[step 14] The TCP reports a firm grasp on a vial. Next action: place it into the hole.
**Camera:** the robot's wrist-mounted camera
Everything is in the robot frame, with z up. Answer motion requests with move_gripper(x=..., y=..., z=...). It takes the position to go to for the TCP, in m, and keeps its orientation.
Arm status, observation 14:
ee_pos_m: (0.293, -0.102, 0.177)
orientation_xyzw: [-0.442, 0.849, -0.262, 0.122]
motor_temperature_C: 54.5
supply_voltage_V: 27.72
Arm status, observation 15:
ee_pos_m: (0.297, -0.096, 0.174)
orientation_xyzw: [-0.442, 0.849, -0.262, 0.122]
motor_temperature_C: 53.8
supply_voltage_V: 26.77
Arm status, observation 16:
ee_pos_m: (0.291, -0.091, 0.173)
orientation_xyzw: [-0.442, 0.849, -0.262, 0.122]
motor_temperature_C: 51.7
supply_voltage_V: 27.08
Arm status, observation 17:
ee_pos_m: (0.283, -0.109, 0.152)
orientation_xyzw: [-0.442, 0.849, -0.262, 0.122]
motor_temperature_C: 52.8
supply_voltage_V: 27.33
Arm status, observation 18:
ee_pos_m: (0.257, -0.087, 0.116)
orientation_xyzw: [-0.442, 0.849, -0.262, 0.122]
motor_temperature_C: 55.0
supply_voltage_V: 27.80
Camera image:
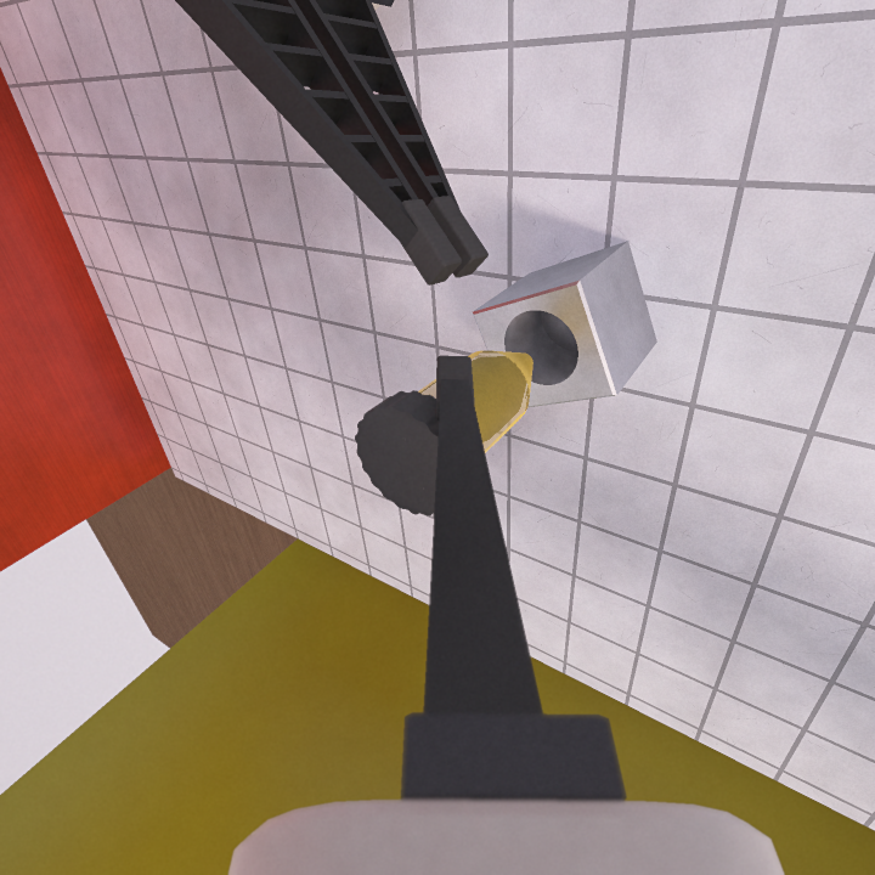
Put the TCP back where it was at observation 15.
move_gripper(x=0.297, y=-0.096, z=0.174)
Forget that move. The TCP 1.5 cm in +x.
move_gripper(x=0.272, y=-0.087, z=0.116)
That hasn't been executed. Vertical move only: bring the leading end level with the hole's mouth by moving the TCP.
move_gripper(x=0.257, y=-0.087, z=0.104)
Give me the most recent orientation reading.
[-0.442, 0.849, -0.262, 0.122]
